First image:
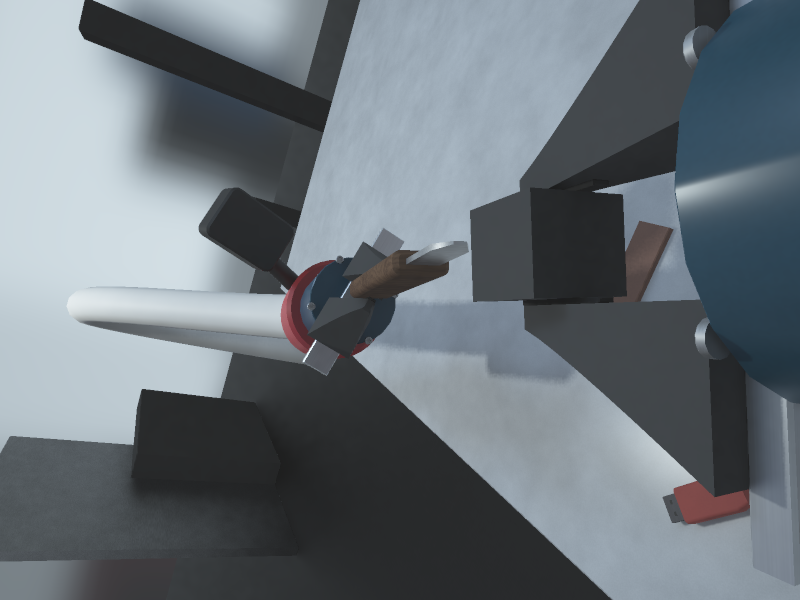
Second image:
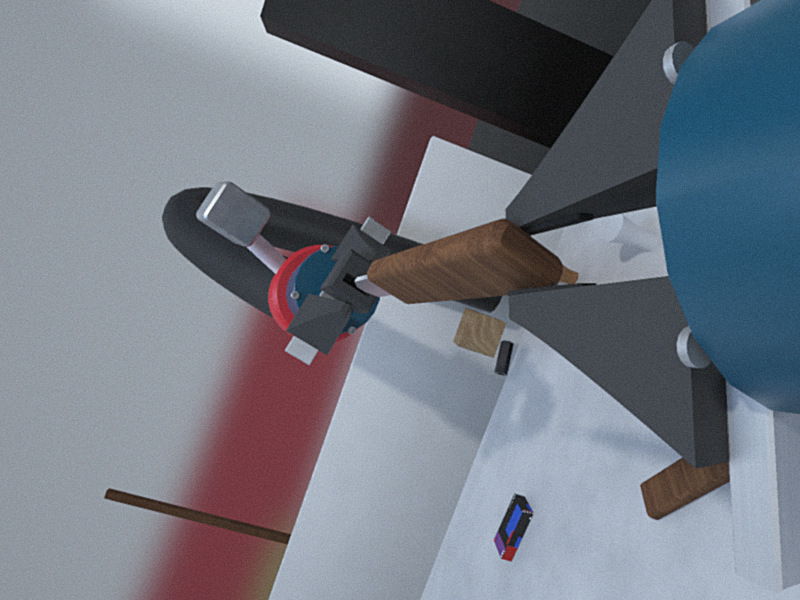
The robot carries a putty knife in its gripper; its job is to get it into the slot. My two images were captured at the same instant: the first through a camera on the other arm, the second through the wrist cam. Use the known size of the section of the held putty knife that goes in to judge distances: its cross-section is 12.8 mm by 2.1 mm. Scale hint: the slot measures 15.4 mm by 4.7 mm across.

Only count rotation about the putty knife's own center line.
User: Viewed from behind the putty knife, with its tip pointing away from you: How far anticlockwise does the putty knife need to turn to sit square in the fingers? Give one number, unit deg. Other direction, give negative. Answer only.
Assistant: 31
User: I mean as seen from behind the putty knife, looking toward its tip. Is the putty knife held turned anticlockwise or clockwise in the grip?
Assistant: clockwise
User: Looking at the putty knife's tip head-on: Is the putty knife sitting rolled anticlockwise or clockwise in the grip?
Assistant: anticlockwise
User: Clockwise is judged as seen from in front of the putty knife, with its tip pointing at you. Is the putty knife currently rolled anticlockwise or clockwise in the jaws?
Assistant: anticlockwise
